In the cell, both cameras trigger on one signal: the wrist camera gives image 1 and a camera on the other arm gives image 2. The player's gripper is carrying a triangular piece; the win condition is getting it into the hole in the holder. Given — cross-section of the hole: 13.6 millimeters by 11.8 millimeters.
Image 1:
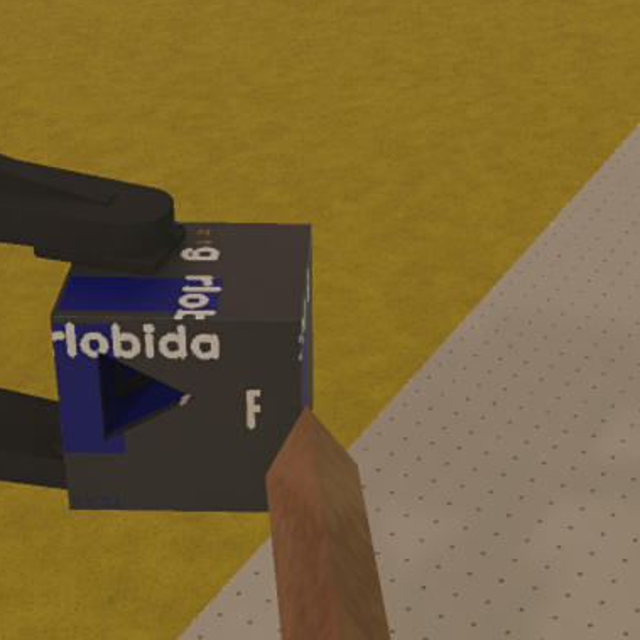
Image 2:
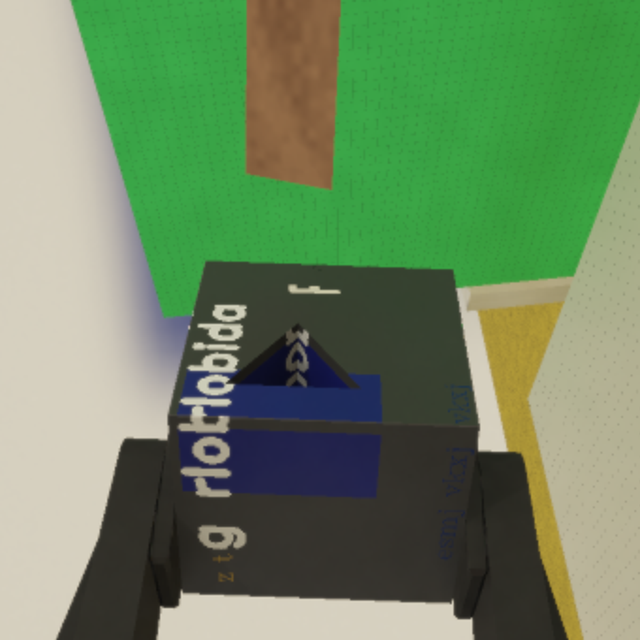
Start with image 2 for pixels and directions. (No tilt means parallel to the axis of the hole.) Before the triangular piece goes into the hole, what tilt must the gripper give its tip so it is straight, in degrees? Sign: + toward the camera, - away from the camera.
-8°

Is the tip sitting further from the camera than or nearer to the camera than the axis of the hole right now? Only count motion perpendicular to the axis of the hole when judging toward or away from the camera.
Further

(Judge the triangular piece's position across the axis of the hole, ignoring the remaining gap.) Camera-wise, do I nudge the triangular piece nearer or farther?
nearer

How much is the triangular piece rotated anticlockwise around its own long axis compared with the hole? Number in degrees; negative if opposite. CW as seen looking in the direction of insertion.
-27

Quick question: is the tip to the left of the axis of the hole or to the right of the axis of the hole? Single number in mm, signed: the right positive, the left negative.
+0.4
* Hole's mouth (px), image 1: (132, 397)
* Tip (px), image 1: (309, 448)
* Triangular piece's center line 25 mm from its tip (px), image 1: (332, 599)
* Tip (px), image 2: (301, 175)
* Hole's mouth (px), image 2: (294, 363)
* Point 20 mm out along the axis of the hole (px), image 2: (297, 179)
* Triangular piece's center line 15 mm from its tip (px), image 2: (306, 35)
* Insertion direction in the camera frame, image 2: [-0.03, 0.79, 0.61]
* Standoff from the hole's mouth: 10.4 mm
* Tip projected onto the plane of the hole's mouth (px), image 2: (300, 256)
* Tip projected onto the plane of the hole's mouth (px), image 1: (314, 397)

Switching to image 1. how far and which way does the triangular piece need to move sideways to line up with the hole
22.3 mm left

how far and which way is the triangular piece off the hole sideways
22.3 mm right
